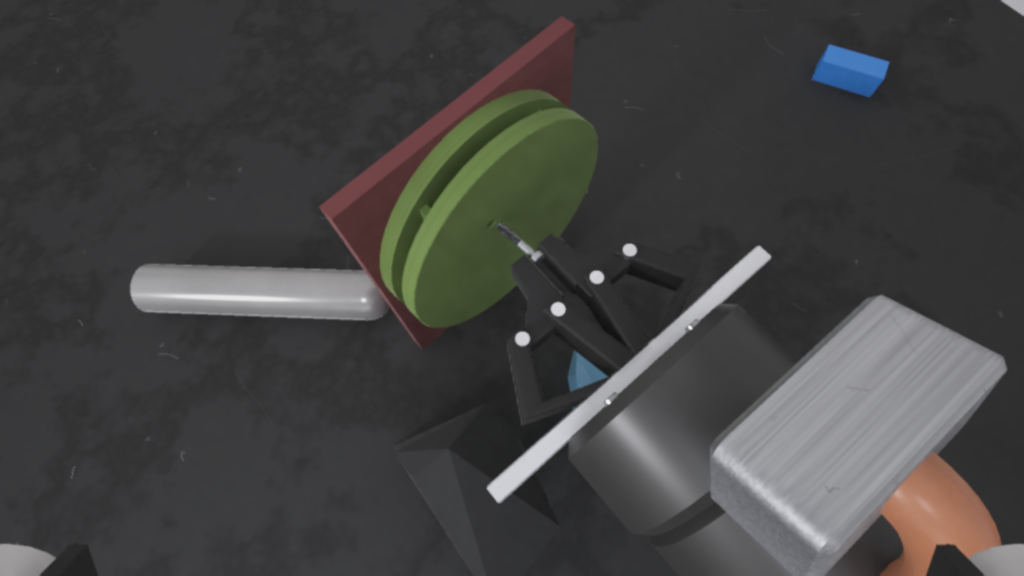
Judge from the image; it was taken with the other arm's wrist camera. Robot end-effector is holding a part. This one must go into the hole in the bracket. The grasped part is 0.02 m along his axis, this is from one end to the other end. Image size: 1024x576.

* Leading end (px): (499,225)
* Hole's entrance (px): (491,223)
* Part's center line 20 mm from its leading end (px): (539,260)
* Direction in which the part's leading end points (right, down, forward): [-0.70, -0.64, 0.31]
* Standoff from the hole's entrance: 4.0 mm
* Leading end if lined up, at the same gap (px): (499,230)
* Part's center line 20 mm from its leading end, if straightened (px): (540,260)
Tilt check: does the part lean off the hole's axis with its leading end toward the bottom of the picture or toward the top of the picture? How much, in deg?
Up, 0.5°
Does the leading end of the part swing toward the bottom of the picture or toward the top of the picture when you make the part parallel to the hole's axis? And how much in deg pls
Down, 0.5°
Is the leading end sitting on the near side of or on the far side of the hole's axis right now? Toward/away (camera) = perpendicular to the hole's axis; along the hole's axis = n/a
Near side
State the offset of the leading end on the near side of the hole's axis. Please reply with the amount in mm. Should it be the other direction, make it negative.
3.1
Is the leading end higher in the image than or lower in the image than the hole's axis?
Higher
